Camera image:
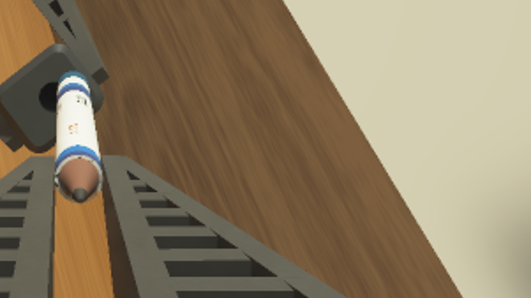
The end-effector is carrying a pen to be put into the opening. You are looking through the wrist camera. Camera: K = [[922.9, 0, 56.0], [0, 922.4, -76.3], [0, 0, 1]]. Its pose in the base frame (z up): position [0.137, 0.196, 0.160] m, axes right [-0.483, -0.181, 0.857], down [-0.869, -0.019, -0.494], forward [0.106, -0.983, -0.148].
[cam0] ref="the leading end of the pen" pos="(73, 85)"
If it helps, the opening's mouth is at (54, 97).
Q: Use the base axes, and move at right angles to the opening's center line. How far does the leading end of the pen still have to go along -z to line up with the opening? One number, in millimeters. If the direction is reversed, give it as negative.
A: +5.6
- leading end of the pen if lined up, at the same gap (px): (53, 102)
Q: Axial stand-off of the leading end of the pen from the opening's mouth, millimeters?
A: Hard to tell when looking along the axis: about 3 to 28 mm. A look from the side would help.
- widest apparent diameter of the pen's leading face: 22 px
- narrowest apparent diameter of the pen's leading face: 22 px
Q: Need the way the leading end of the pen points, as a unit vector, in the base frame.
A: [0.10, -0.98, -0.14]
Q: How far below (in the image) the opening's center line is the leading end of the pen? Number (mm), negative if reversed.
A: -3.9
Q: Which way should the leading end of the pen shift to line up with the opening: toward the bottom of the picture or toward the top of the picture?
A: down
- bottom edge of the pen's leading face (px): (73, 96)
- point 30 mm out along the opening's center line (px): (53, 105)
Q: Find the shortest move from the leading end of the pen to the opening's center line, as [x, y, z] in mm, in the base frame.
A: [-1.3, 1.2, -5.6]
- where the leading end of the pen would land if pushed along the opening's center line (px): (71, 81)
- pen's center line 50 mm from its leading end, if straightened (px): (77, 99)
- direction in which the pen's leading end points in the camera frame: [0.01, 0.00, 1.00]
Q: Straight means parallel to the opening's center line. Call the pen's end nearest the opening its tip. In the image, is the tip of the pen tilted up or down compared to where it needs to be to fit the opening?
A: up
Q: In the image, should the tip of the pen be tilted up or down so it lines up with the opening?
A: down
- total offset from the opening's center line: 5.9 mm
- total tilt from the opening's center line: 7 degrees
